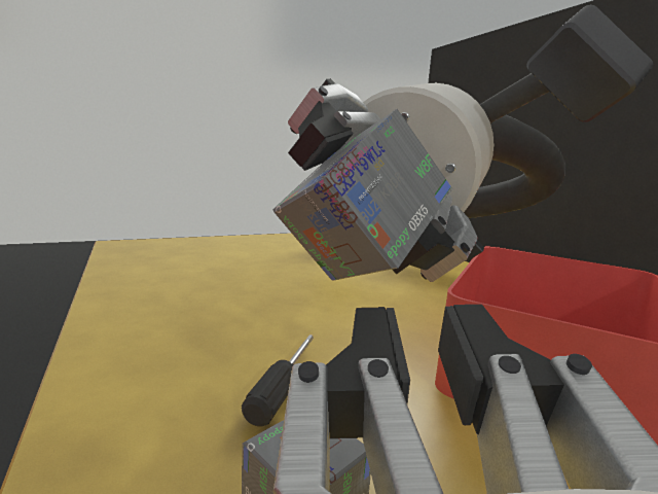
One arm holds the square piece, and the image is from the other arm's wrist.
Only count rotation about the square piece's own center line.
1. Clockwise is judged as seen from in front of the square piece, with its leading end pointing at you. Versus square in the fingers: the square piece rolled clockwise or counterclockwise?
Clockwise

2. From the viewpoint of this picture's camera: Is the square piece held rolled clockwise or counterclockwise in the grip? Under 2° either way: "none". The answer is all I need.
Clockwise

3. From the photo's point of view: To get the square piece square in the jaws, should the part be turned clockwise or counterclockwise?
Counterclockwise
